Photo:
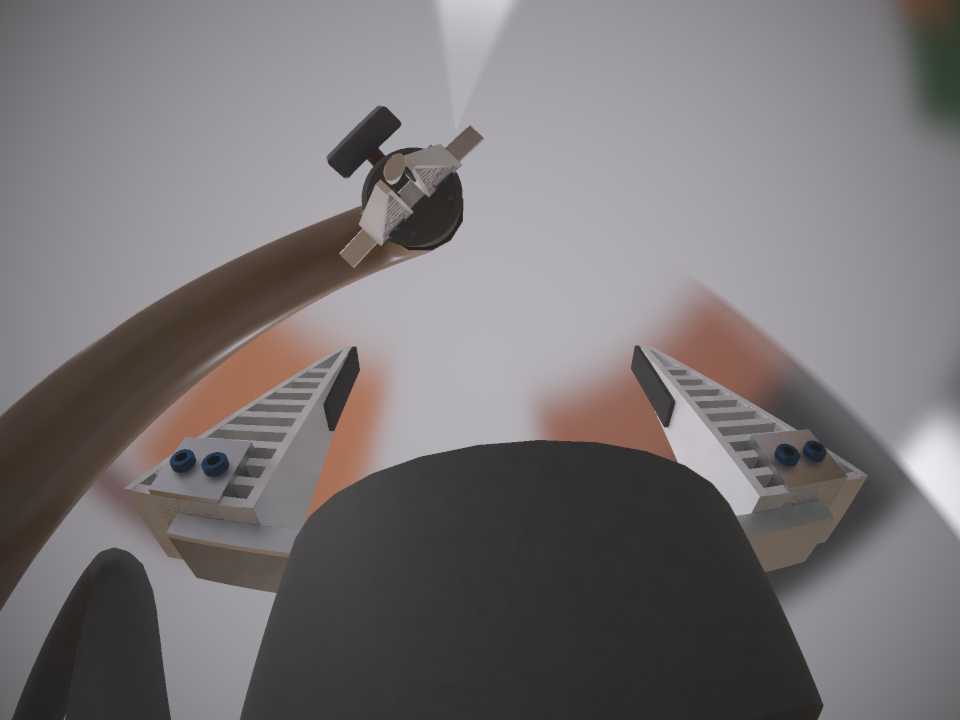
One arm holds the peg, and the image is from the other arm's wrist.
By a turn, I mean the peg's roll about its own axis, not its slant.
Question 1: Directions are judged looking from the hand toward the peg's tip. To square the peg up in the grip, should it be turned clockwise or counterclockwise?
counterclockwise
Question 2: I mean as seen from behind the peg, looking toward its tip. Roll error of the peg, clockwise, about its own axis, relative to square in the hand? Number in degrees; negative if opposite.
16.5
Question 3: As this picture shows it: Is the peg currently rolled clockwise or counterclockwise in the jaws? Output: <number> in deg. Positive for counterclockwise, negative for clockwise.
16.5
